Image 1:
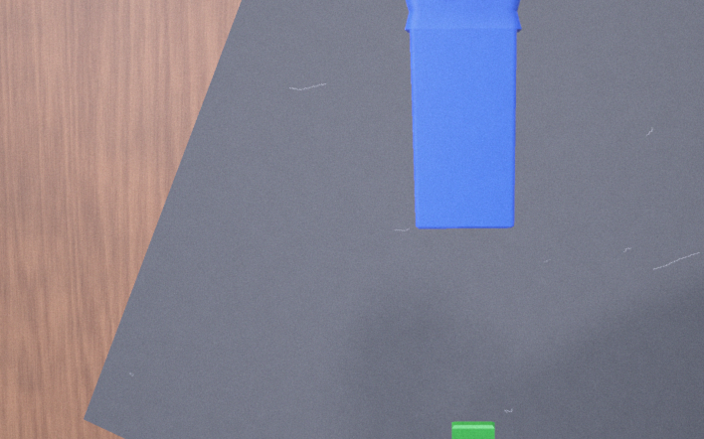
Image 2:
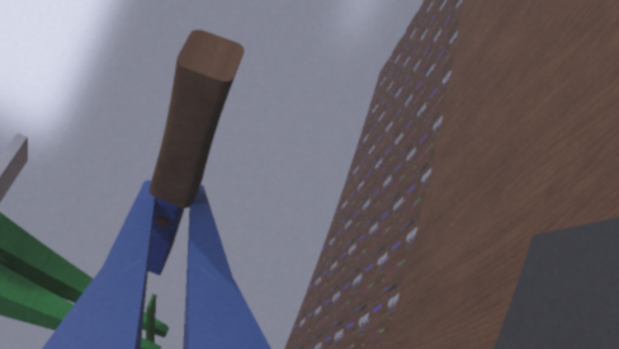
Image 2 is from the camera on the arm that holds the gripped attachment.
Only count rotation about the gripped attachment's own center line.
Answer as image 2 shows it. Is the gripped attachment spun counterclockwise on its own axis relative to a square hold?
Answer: no
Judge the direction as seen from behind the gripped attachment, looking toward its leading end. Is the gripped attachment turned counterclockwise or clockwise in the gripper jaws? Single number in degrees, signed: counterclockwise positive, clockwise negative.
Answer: -16
